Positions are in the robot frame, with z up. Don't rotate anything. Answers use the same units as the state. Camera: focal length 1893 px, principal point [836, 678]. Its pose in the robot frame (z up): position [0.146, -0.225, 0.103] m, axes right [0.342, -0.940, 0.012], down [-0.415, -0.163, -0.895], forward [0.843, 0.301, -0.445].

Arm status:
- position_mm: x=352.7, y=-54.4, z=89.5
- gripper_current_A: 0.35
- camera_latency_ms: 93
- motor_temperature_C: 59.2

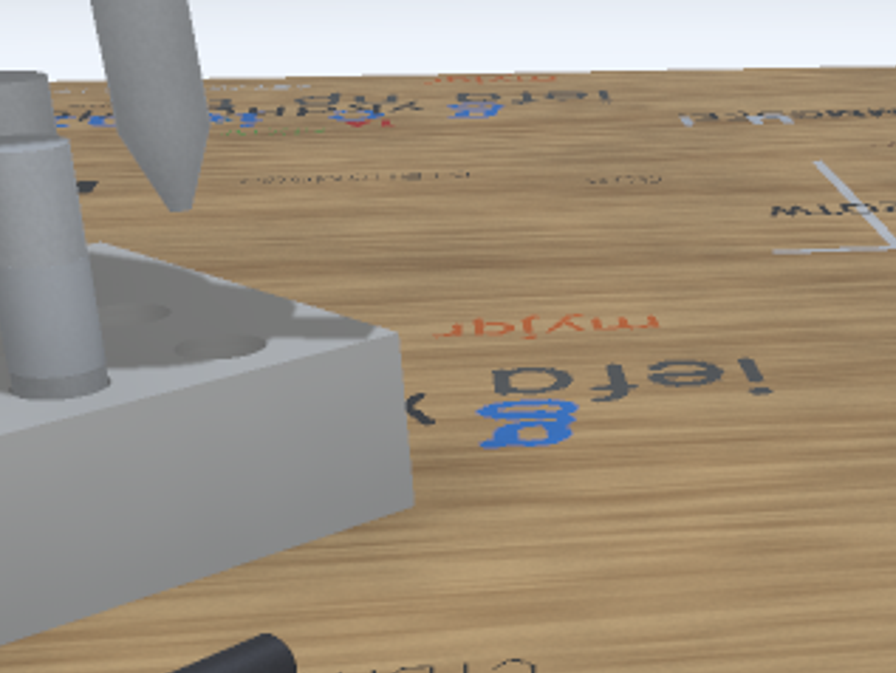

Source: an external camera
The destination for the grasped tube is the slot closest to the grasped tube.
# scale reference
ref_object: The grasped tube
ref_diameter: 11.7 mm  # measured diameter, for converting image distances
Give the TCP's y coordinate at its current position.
-54.4

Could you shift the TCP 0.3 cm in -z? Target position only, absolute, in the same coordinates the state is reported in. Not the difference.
x=352.7, y=-54.4, z=86.5
